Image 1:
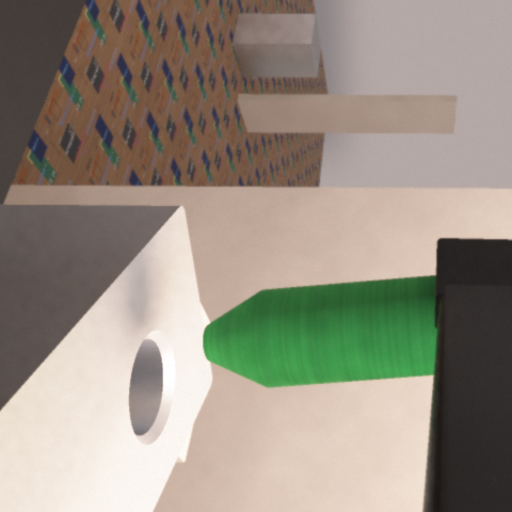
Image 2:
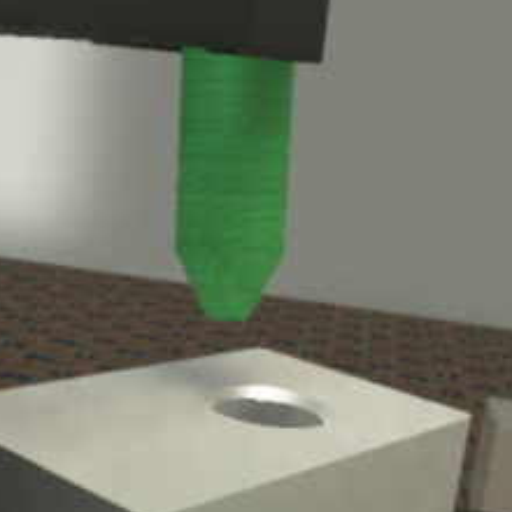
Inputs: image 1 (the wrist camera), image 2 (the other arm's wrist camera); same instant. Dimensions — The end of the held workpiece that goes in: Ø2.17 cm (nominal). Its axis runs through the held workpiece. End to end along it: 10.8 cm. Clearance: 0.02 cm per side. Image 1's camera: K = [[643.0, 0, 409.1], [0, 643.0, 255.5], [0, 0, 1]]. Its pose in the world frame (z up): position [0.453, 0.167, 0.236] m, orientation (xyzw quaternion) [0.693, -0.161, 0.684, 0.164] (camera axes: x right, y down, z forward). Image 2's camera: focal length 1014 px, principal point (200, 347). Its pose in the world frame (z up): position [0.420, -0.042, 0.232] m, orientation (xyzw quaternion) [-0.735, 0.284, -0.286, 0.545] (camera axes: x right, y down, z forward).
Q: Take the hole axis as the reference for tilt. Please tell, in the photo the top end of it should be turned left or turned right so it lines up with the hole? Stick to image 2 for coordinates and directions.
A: right
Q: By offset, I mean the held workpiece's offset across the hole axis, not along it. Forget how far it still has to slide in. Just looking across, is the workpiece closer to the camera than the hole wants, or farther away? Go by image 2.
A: farther away
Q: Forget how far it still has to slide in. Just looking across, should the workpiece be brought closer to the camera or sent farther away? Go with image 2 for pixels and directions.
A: closer
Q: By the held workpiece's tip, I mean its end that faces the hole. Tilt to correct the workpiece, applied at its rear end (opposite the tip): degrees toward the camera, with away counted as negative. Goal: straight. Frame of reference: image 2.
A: 4°
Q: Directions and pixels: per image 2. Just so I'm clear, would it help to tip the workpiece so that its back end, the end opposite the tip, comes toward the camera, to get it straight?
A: Yes
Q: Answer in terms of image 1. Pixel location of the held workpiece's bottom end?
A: (209, 342)
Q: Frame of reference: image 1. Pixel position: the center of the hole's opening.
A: (153, 386)
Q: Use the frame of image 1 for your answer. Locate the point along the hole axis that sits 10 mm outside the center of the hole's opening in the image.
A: (196, 387)
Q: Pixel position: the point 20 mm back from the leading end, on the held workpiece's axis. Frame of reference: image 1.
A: (298, 335)
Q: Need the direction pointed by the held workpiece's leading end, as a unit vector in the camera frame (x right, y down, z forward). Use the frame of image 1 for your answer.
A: [-0.99, 0.09, 0.05]
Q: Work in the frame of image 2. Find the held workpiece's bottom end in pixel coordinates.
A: (226, 317)
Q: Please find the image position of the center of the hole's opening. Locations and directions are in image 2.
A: (268, 405)
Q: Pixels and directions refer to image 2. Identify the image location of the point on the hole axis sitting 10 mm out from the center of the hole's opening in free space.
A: (275, 356)
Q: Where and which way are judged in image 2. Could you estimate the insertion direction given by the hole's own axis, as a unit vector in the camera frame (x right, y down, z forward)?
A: [-0.11, 0.96, 0.24]
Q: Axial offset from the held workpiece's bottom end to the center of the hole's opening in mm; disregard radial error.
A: 15.0 mm
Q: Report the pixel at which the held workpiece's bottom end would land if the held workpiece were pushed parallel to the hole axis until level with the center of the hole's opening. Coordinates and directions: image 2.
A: (217, 388)
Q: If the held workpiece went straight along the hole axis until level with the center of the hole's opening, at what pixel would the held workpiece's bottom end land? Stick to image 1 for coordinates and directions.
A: (142, 342)
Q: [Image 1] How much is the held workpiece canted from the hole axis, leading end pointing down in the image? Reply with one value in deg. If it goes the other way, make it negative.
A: 5
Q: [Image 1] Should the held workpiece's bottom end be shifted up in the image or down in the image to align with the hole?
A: Down
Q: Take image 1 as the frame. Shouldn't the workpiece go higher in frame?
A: No
